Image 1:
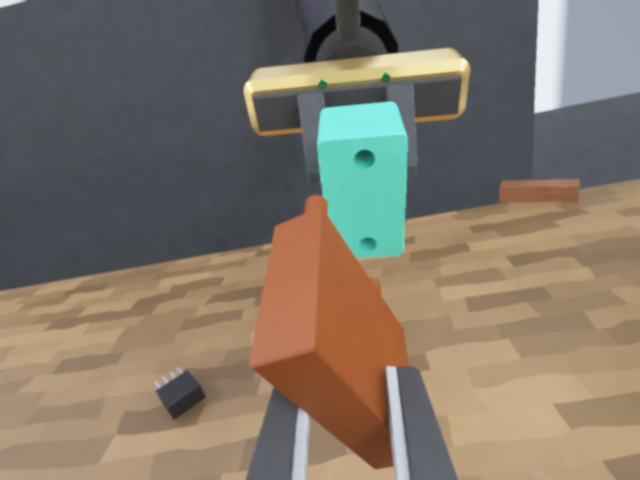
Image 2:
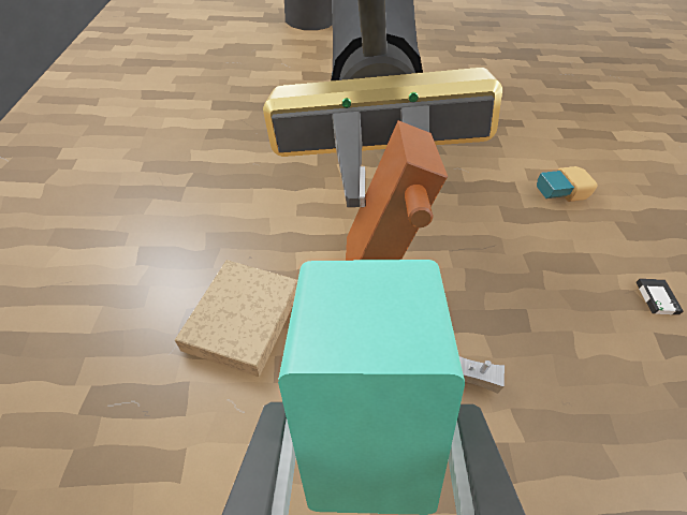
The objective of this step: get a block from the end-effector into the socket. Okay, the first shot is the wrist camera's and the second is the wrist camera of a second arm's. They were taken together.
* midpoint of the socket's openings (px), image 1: (366, 205)
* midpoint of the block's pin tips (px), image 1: (345, 246)
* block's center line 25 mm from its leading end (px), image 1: (347, 311)
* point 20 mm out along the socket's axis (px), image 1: (369, 240)
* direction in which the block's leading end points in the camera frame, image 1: [0.03, -0.66, 0.75]
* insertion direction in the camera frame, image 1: [0.04, -0.63, 0.78]
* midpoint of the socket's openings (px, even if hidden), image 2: (367, 343)
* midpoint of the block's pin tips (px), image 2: (392, 269)
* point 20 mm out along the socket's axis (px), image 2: (367, 288)
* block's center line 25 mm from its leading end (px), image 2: (388, 225)
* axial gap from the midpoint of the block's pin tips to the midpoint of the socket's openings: 25 mm
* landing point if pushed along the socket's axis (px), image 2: (398, 336)
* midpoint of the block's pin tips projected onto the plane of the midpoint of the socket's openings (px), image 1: (344, 201)
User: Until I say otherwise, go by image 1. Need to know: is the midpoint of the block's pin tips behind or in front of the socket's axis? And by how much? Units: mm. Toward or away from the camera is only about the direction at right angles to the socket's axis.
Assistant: 3 mm in front
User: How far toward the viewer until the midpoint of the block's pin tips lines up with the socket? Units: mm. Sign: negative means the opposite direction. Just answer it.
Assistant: -3
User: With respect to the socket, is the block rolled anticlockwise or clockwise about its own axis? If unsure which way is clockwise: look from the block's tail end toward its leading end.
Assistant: anticlockwise
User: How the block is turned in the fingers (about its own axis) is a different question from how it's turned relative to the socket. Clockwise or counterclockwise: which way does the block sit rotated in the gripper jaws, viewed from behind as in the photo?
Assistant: Counterclockwise
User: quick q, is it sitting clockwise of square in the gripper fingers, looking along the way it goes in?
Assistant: no
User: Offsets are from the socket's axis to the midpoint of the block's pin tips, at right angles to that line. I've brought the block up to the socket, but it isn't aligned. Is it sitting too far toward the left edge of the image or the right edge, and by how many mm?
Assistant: The left edge, 7 mm
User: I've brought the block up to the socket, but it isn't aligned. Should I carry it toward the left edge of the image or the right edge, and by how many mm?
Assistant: The right edge, 7 mm
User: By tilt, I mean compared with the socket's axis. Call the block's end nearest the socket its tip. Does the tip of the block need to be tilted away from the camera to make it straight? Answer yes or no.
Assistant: yes
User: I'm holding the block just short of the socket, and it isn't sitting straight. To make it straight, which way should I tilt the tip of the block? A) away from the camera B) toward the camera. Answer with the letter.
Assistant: A
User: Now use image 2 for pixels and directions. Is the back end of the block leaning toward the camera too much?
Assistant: No
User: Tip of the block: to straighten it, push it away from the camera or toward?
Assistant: Away
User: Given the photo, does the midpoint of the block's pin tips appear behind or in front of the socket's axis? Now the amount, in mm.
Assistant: 2 mm in front
